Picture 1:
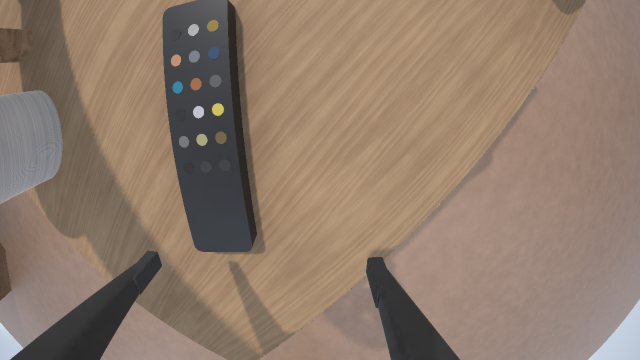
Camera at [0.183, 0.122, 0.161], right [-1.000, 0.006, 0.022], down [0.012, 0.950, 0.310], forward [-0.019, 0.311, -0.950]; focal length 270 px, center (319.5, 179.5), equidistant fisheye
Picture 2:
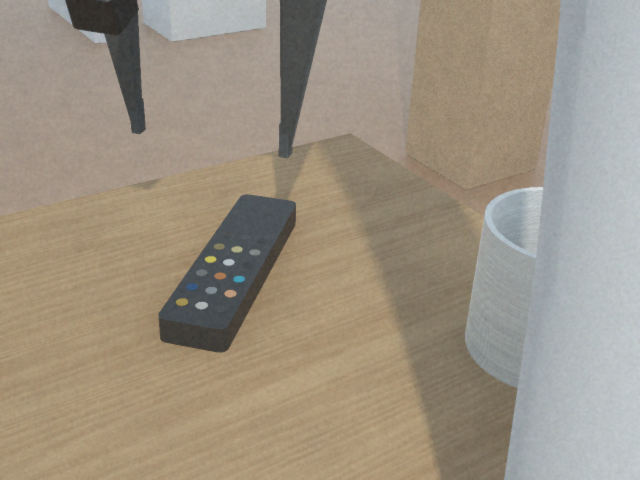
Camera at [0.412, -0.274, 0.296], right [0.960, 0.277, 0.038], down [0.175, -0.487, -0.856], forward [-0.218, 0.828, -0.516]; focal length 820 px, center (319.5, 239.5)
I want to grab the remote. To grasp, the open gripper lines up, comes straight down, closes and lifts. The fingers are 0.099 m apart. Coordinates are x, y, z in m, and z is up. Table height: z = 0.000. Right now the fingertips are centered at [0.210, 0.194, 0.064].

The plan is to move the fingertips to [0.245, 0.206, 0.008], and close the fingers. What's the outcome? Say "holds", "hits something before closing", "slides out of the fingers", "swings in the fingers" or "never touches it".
holds

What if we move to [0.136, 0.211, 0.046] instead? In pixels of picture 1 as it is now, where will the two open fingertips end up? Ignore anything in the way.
[311, 272] and [476, 259]
